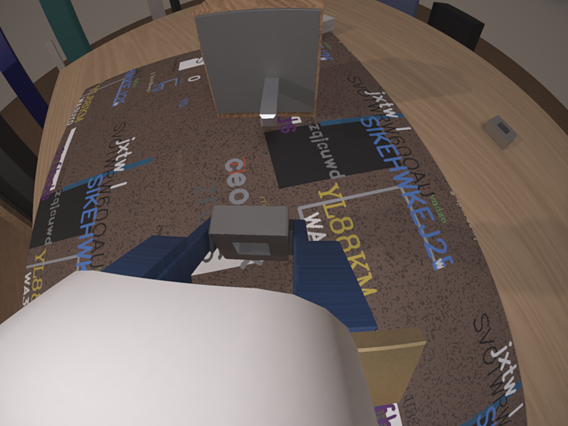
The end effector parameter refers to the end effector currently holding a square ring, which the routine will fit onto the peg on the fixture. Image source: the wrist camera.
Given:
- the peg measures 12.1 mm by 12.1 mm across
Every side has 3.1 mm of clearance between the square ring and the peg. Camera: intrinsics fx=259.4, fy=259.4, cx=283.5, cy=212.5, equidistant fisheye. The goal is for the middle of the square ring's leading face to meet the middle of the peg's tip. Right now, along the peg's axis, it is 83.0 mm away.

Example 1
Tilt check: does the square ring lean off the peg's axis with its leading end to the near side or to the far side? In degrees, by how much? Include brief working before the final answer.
If it were straight, the square ring would be seen about 64° from end-on
It's seen about 64° from end-on
Its back end leans 64 - 64 = 0°
=> 0°

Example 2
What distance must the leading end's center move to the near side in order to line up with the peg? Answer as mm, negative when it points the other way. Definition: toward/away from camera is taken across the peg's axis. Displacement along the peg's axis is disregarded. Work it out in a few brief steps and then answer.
Leading end at [254, 222], peg at [268, 122]
Gap along the axis ≈ 83.0 mm
Pushed straight on, it lands at [265, 120]
Its miss has a component of 1.0 px to the near side
Scale that way ≈ 0.99 px/mm
Offset = 1.0 / 0.99 = 1.0 mm
=> -1.0

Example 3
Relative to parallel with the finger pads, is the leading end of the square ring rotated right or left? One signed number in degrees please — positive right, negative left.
0

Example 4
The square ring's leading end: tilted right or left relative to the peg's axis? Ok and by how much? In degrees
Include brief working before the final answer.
Leading end at [254, 222]
10 mm back along its center line: [253, 239]
If it were straight, that would be at [253, 239]
The difference has a component of 0.0 px right
At about 1.85 px/mm, that's 0.0 / 1.85 = 0.0 mm
Its back end leans asin(0.0 / 10) = 0° that way
=> 0°

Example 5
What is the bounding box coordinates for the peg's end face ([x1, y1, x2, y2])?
[262, 118, 273, 126]

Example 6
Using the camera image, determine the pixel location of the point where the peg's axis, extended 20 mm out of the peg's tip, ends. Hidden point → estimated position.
[266, 141]

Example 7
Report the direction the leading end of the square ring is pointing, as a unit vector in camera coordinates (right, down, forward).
[0.03, -0.88, 0.47]

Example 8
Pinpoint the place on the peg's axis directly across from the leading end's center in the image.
[258, 223]
